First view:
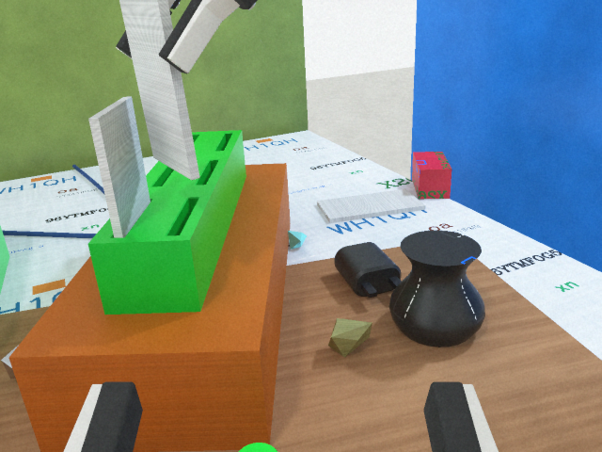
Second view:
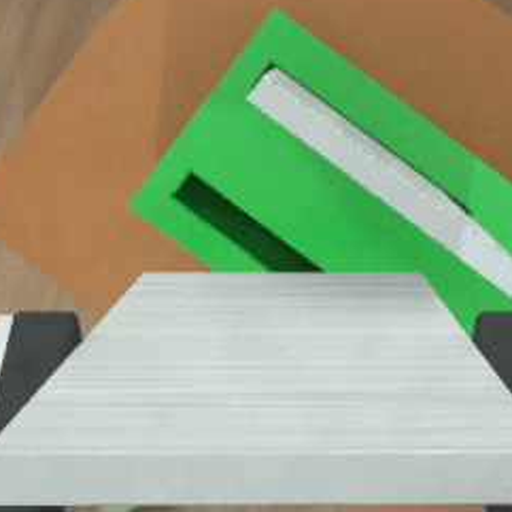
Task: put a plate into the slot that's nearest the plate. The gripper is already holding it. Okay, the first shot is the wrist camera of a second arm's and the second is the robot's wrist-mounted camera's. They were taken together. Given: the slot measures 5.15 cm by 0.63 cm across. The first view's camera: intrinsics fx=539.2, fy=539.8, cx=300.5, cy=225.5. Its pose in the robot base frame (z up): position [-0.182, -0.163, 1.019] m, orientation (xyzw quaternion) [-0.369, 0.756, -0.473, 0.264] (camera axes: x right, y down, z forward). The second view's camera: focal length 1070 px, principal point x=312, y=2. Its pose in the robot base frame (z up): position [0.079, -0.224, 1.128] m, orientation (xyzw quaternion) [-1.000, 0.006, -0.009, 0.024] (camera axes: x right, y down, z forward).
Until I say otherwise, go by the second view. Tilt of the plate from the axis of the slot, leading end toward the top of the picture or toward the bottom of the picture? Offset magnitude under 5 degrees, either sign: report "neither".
neither
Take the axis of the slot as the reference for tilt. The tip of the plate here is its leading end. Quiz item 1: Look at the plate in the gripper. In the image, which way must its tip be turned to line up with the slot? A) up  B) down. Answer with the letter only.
A
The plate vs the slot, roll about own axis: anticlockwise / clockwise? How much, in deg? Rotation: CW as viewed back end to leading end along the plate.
anticlockwise, 36 degrees
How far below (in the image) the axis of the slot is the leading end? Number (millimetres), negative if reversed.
-1
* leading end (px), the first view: x=175, y=167
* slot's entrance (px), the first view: x=183, y=214
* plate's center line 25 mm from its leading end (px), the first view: x=165, y=120
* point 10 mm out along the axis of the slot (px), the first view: x=181, y=197
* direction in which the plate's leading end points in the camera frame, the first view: [0.09, 0.90, 0.44]
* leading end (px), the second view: x=282, y=285
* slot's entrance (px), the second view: x=282, y=259
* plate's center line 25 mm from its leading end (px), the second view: x=280, y=312
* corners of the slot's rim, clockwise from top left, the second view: x=190, y=171, x=392, y=322, x=374, y=348, x=172, y=196
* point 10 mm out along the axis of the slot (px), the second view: x=281, y=269
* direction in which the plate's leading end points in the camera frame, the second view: [-0.02, 0.09, 1.00]
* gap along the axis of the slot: 27 mm
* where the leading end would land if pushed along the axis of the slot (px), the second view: x=283, y=257
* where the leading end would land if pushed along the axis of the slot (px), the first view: x=182, y=214
